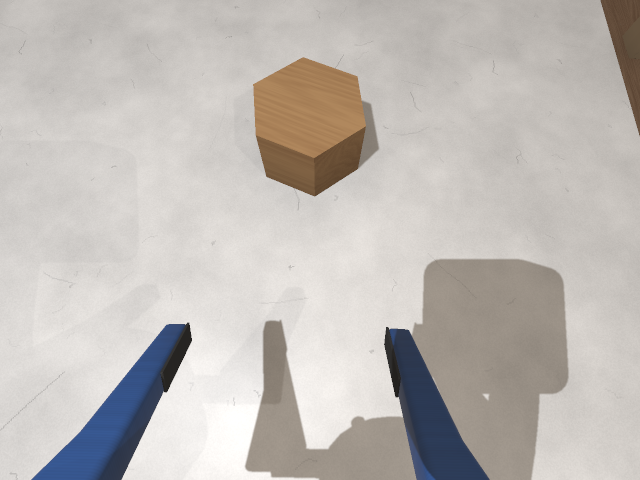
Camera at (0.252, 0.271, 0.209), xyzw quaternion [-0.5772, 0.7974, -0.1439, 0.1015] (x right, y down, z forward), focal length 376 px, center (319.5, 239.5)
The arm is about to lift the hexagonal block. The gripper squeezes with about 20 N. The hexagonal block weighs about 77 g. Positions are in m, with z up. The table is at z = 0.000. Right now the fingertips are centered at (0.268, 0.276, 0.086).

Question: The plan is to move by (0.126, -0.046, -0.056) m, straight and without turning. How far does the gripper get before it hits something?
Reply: About 0.120 m
